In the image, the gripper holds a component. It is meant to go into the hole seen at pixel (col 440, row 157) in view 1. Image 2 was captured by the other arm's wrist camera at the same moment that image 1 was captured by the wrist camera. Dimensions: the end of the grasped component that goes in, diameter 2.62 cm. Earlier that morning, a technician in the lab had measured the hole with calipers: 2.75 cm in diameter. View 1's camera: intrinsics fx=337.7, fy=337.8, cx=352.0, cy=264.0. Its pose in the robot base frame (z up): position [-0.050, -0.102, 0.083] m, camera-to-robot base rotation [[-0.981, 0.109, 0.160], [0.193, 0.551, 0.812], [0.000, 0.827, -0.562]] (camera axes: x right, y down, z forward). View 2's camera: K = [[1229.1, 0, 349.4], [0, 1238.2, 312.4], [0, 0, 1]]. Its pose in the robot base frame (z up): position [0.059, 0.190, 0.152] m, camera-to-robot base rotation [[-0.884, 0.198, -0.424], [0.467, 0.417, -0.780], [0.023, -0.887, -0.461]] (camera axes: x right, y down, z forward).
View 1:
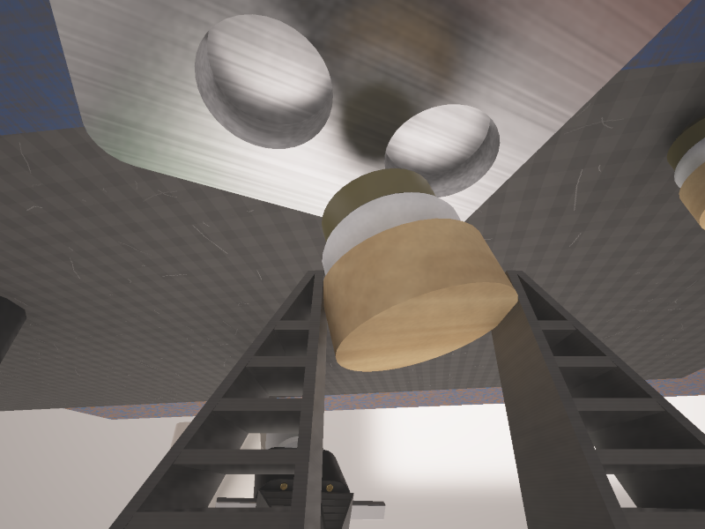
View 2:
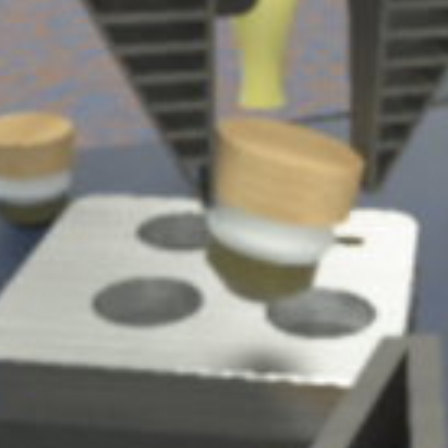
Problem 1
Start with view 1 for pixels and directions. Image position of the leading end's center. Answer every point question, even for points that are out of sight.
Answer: [370, 197]

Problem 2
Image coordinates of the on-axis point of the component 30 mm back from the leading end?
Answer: [414, 306]

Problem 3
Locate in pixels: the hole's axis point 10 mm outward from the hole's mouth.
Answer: [446, 186]

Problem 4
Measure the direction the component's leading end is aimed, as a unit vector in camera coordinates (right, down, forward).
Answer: [-0.25, -0.80, 0.55]

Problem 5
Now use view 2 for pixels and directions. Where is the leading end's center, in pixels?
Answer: [254, 290]

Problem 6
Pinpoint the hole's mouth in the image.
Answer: [320, 312]

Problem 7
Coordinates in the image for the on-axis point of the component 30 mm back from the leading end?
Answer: [285, 169]

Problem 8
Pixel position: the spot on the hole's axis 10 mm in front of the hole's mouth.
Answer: [321, 274]

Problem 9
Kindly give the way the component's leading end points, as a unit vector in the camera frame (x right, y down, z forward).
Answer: [-0.26, 0.89, 0.38]

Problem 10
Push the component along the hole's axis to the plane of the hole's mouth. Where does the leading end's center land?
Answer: [254, 327]

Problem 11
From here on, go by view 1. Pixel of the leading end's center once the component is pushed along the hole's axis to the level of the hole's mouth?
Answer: [369, 169]

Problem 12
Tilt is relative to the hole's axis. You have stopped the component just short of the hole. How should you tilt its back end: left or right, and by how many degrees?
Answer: Left, 14°

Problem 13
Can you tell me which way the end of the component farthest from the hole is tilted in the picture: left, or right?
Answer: Right

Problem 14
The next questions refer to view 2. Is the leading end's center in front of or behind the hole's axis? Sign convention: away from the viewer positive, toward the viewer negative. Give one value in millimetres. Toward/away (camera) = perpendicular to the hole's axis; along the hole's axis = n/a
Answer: -7.8

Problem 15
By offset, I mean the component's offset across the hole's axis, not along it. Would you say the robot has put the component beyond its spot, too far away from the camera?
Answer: No

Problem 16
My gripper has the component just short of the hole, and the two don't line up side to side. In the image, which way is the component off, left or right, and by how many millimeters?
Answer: Left, 15.8 mm

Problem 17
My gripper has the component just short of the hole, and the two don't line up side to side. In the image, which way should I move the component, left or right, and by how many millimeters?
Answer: Right, 15.8 mm
